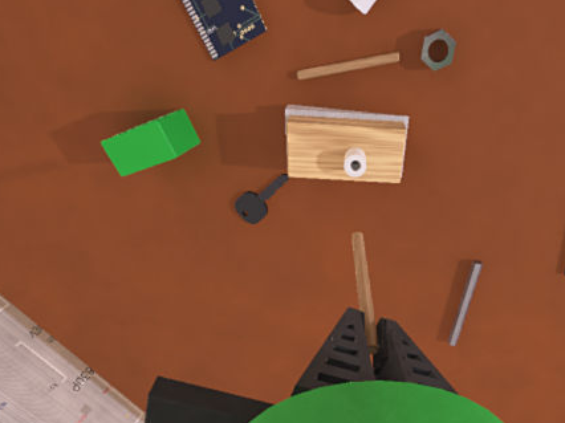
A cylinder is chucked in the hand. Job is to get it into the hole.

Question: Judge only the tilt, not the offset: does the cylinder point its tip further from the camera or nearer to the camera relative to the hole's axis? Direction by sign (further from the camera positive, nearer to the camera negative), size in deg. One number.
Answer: -11
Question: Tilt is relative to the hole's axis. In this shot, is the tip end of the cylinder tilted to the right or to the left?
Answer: It's tilted to the left.
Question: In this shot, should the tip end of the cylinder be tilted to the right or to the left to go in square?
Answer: It should be tilted to the right.
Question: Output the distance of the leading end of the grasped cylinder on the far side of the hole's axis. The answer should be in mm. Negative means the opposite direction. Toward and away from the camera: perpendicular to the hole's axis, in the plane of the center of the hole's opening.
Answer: 0.4
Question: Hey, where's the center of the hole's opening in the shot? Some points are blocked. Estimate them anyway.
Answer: (355, 166)
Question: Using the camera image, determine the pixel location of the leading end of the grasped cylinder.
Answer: (357, 235)
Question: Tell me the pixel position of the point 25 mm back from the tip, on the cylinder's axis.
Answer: (362, 278)
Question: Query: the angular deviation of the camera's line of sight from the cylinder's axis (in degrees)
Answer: 38°
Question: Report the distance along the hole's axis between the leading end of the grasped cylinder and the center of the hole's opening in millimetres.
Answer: 82.3 mm
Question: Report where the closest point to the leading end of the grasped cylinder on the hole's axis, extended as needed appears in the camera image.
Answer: (355, 234)
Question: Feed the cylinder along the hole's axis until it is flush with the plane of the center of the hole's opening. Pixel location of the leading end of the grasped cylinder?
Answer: (356, 166)
